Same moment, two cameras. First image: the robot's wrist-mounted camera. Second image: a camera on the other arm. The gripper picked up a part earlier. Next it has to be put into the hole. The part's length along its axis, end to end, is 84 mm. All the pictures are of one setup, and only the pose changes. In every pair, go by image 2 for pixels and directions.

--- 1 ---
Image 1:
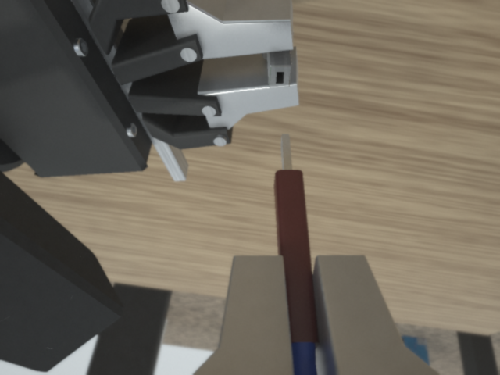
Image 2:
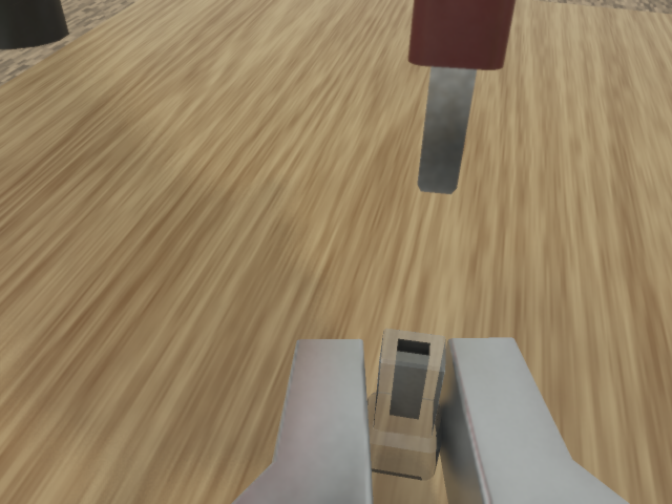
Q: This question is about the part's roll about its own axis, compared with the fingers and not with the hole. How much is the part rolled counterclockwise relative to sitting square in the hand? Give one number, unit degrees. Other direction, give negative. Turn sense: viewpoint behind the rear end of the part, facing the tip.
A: 0.0
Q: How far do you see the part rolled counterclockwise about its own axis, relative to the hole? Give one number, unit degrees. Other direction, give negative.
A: 0.0
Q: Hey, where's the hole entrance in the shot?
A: x=413, y=346
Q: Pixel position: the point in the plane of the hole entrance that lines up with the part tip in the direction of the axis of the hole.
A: x=413, y=346

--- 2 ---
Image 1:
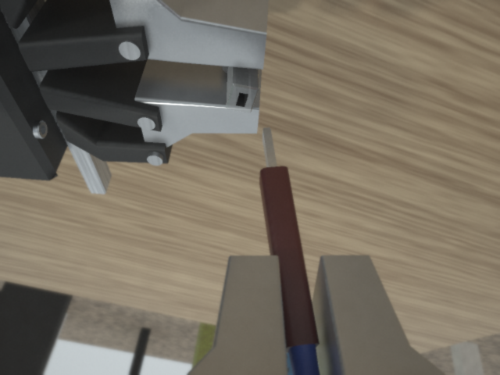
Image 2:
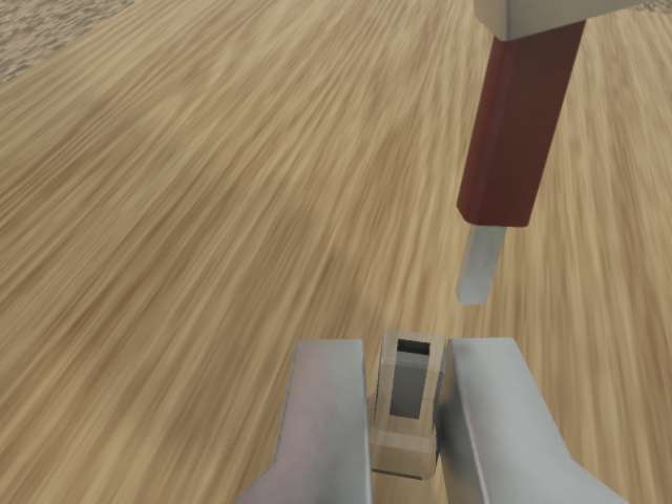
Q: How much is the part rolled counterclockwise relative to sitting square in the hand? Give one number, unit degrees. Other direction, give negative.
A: -0.2
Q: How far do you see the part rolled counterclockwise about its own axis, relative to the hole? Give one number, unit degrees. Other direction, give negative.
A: 13.1
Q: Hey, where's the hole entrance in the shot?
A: x=413, y=346
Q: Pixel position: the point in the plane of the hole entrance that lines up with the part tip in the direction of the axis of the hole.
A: x=466, y=313

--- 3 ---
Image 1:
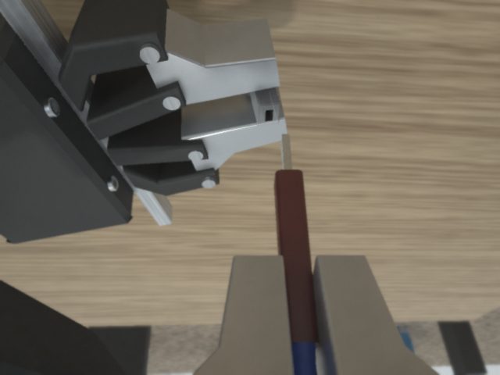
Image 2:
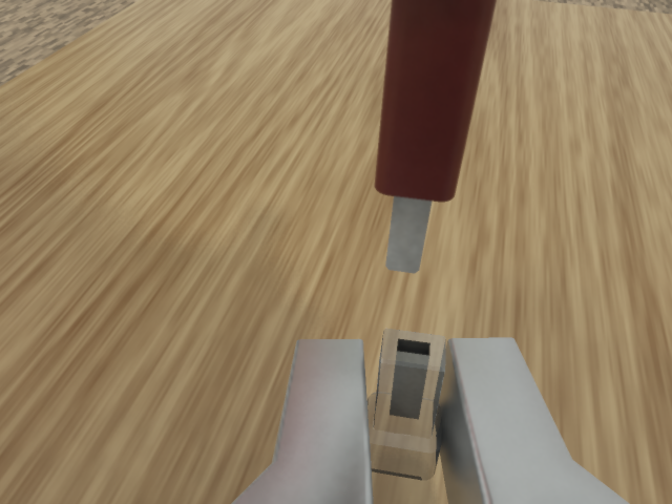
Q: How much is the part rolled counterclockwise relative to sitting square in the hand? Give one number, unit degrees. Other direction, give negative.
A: 0.0
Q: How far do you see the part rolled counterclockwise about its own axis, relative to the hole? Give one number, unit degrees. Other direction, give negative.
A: 0.0
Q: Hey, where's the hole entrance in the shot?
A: x=413, y=346
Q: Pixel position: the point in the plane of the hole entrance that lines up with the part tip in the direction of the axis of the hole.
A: x=394, y=334

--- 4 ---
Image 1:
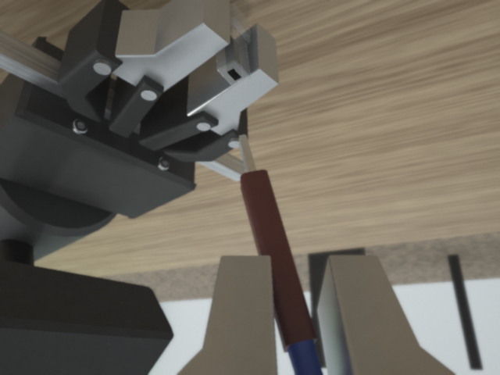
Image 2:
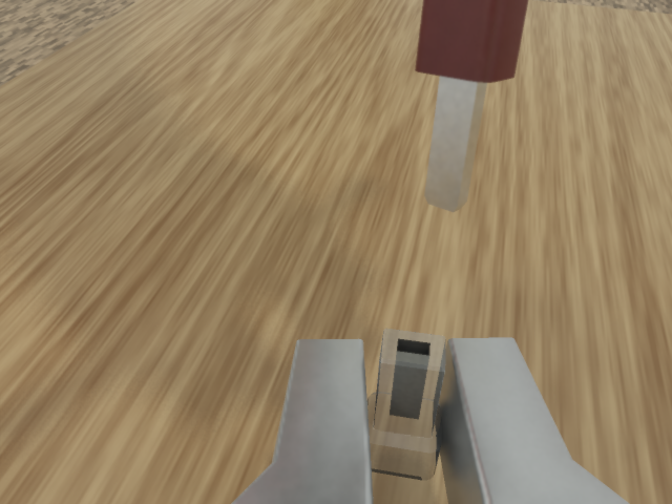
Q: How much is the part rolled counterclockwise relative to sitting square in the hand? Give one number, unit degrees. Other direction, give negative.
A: 0.5
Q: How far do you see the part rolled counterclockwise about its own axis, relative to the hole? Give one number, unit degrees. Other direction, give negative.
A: -32.0
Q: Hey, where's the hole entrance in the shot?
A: x=413, y=346
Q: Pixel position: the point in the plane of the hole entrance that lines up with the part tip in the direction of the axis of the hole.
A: x=422, y=348

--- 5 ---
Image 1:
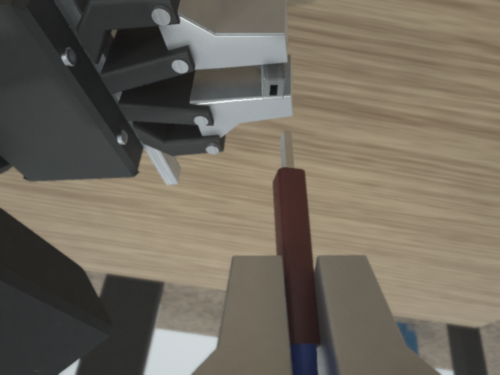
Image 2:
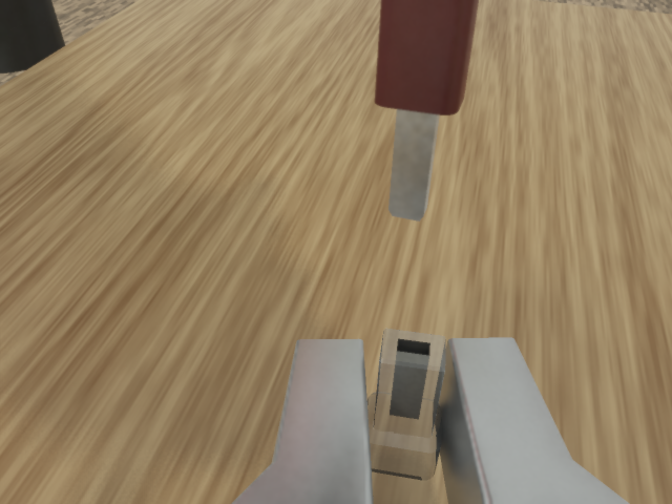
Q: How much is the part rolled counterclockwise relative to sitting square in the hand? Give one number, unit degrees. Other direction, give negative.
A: -10.3
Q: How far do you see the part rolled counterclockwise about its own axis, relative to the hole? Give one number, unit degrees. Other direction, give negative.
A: -9.3
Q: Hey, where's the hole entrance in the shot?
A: x=413, y=346
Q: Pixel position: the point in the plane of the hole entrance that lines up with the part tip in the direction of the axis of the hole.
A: x=394, y=332
